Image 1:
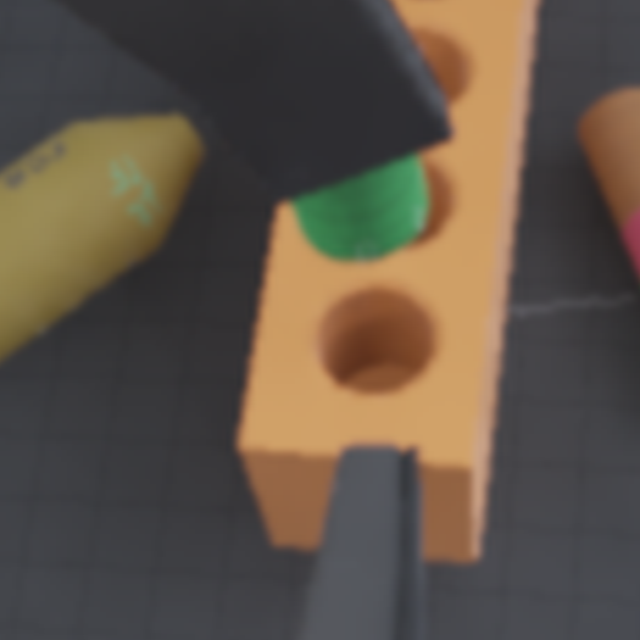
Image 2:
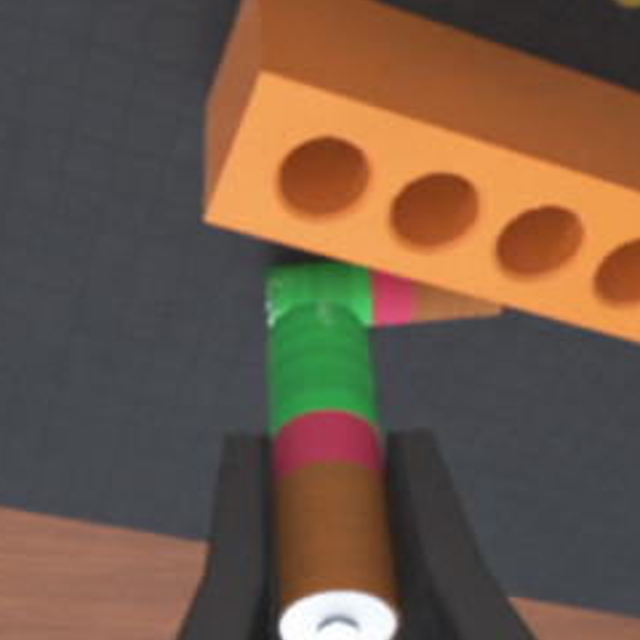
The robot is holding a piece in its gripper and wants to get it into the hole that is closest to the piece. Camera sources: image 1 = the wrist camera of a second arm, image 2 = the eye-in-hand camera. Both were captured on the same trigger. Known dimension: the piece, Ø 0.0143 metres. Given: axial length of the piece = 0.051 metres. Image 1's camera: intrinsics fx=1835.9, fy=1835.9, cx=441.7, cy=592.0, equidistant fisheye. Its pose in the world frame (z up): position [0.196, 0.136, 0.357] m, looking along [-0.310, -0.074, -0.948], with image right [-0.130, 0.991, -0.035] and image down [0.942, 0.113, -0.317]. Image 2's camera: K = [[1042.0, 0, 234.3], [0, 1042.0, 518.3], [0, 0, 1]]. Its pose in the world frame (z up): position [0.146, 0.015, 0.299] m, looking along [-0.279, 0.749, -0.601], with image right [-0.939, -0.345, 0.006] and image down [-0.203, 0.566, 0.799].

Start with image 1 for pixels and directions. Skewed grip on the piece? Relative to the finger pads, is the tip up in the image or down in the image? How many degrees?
Hard to tell from this view: somewhere between 15 deg up and 24 deg down. I'd look again from closer, or from another side.
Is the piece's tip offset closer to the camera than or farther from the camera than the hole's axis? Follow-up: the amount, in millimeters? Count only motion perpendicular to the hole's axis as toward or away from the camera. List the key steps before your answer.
Image 1: tip at [361, 208], hole at [374, 337]
Image 2: tip at [316, 339], hole at [324, 180]
Let g be the gap along the axis, d the offset away from image 1's camera, and s the offset to the right in image 1
s ≈ 0.7 mm
In image 1 it looks 13.9 mm out along the axis: 0.45 g + 0.89 d = 13.9
In image 2 it looks -3.3 mm across the axis (right is positive): 0.97 d - 0.22 s = -3.3
Solving: g = 37.3 mm, d = -3.2 mm
So: 3.2 mm closer
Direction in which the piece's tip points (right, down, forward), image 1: [0.09, 0.29, 0.95]
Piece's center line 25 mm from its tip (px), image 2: [326, 465]
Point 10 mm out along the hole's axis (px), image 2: [328, 218]
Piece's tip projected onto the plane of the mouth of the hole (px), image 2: [304, 183]
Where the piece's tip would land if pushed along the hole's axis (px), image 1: [383, 358]
